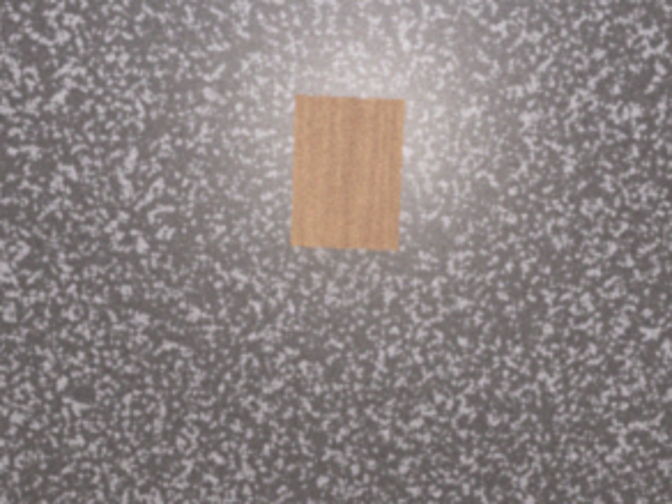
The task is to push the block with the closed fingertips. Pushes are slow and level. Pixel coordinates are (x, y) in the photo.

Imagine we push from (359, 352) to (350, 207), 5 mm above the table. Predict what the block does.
It slides along with almost no turn.
